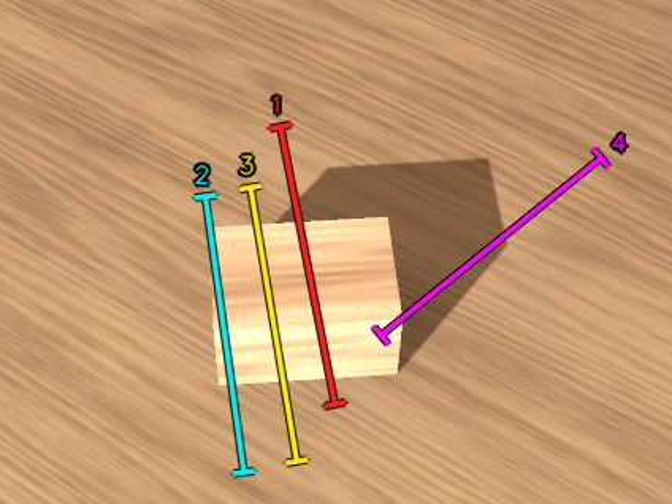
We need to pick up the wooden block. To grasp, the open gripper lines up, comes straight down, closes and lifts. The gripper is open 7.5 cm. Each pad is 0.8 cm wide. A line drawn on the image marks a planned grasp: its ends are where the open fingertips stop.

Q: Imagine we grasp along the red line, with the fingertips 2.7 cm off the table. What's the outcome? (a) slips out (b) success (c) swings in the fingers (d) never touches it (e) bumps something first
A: d
